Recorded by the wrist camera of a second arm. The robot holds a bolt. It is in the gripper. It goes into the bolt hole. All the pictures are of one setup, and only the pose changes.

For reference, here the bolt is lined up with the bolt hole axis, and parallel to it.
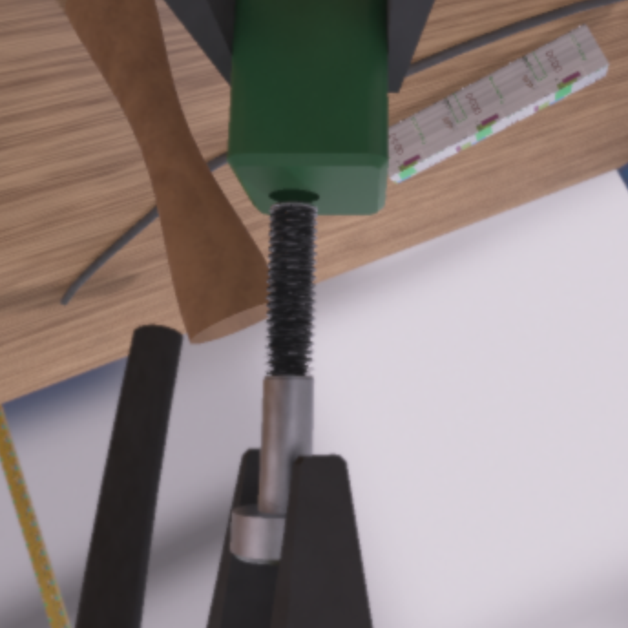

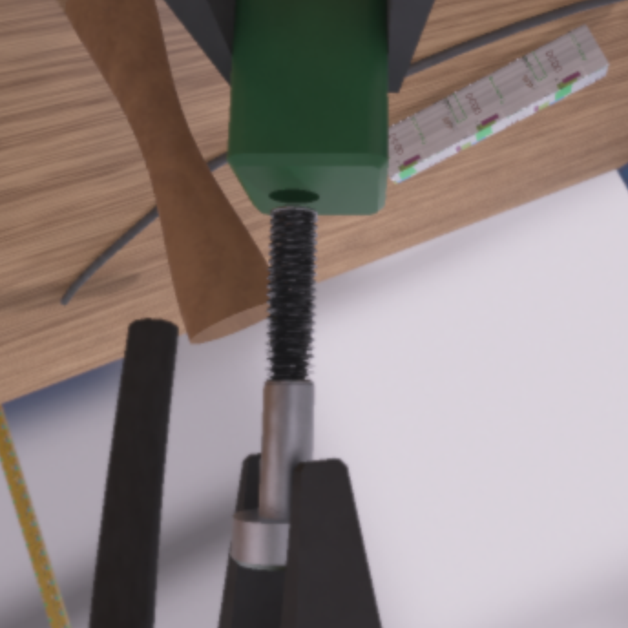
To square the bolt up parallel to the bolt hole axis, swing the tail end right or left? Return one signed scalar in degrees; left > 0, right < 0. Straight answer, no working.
0
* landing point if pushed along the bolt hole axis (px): (294,196)

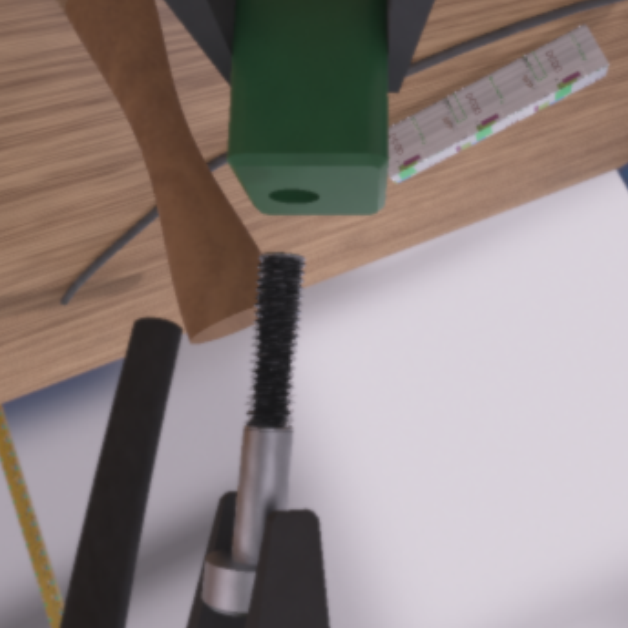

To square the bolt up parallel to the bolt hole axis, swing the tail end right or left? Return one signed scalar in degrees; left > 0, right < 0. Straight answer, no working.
-3
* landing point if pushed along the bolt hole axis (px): (284,202)

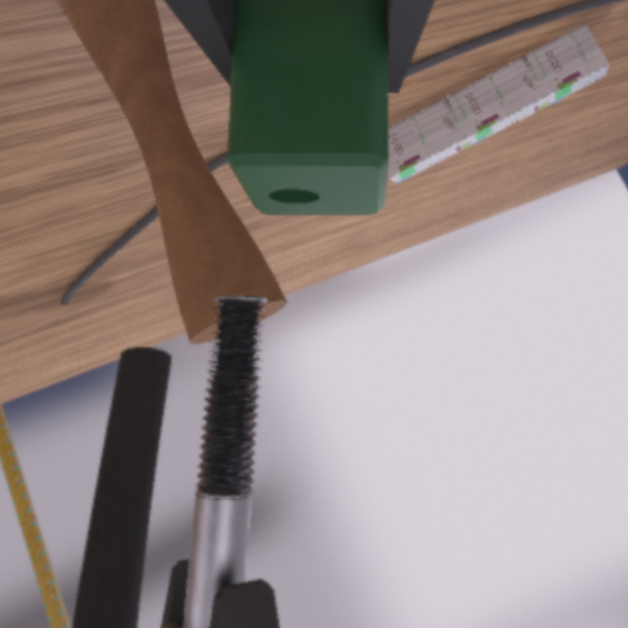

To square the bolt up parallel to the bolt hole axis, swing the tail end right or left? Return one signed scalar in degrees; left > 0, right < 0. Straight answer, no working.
-2
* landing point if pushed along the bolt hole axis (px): (246,182)

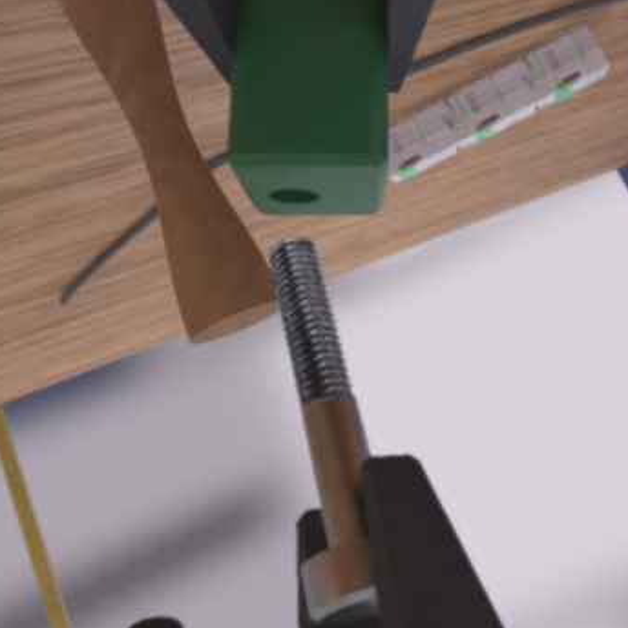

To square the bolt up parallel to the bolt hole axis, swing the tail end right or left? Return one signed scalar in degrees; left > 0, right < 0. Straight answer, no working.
+12
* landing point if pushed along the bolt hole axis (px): (294,196)

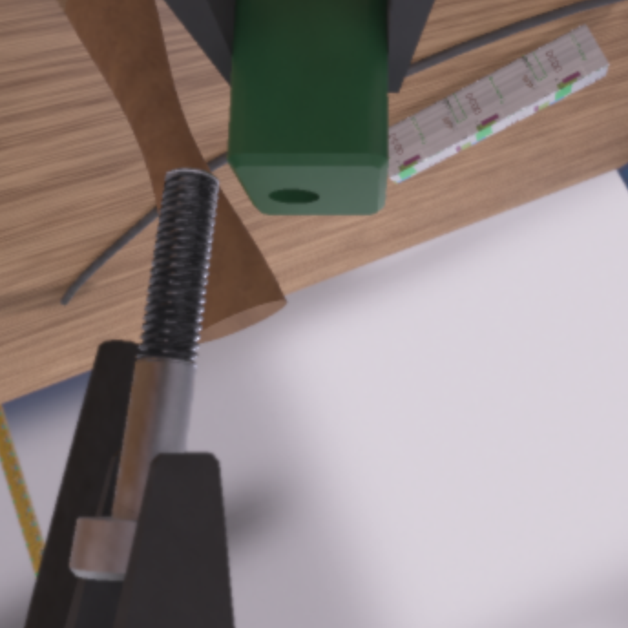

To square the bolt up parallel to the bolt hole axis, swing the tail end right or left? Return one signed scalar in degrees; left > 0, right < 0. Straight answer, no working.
-3
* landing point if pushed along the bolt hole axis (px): (193,173)

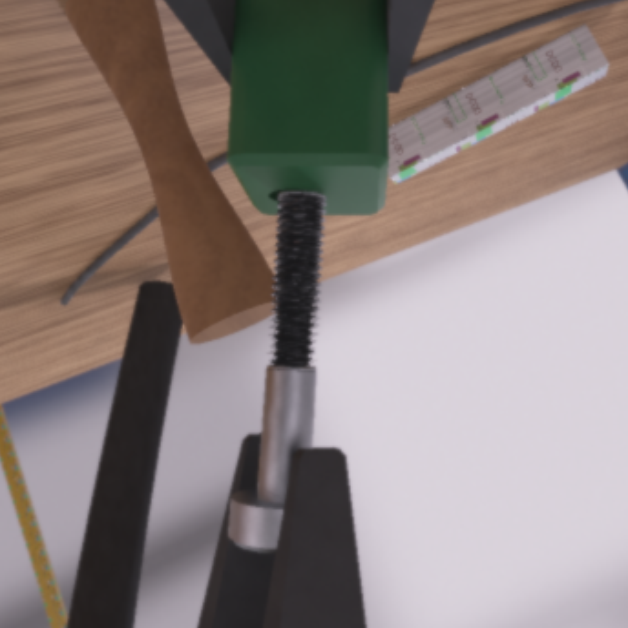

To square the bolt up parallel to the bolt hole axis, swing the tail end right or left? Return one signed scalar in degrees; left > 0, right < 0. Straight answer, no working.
-2
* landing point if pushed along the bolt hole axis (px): (302,192)

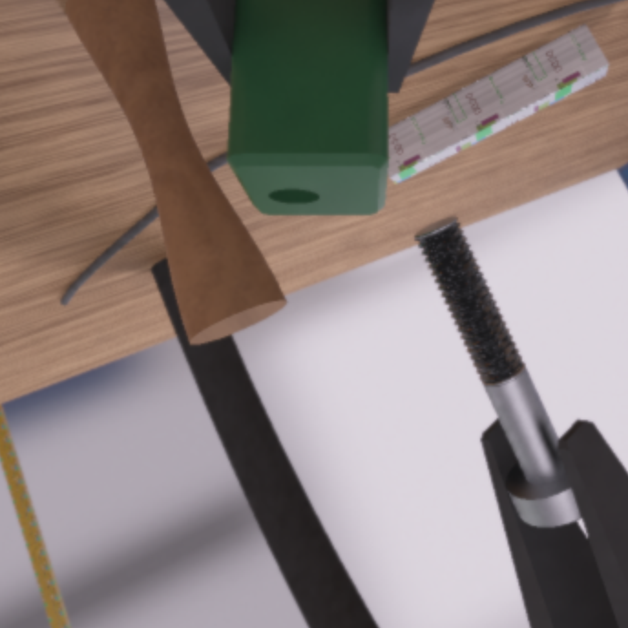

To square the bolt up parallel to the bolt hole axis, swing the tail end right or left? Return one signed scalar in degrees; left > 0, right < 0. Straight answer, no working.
+25
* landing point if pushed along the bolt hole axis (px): (434,196)
